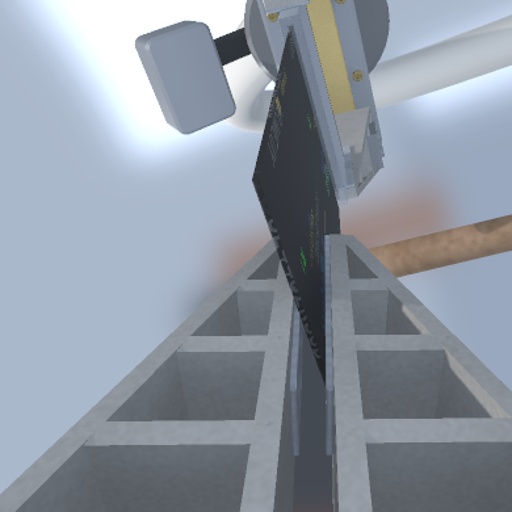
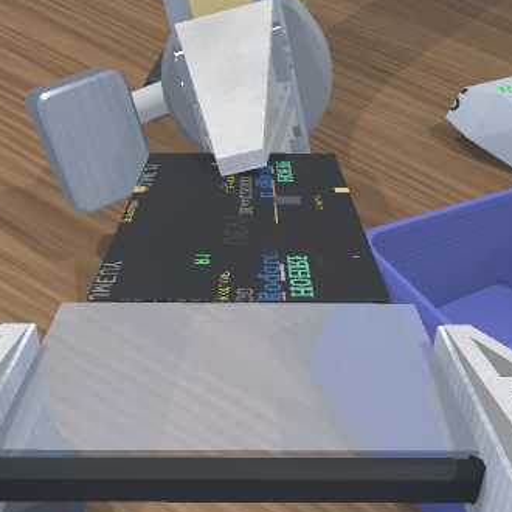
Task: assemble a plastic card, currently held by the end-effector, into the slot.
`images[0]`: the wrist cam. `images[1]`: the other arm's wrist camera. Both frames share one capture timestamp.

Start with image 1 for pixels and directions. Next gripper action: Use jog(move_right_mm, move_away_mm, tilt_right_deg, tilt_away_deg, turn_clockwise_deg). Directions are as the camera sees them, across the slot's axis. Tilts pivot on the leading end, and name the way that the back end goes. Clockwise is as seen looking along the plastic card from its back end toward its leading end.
jog(0.0, -0.1, 0, 0, 0)

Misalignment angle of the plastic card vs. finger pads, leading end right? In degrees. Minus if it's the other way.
0

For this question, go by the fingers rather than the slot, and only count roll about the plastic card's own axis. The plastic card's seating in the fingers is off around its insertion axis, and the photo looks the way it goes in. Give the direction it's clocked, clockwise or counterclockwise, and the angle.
counterclockwise, 14°

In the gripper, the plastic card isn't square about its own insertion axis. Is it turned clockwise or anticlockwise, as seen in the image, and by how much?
anticlockwise, 14°
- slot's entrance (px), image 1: [315, 120]
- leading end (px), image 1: [315, 127]
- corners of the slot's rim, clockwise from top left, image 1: [289, 30], [293, 29], [338, 196], [334, 197]
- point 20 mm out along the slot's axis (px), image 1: [315, 147]
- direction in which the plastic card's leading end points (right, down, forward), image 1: [-0.01, -0.51, 0.86]
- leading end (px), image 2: [238, 301]
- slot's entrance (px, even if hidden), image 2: [238, 317]
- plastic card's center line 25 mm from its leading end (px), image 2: [240, 241]
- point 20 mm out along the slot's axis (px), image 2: [239, 264]
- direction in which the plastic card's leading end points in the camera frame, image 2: [0.00, 0.51, -0.86]
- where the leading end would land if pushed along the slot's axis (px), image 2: [238, 317]
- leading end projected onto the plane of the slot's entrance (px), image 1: [315, 120]

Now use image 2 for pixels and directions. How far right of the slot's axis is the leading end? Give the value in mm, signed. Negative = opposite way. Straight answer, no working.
0.1
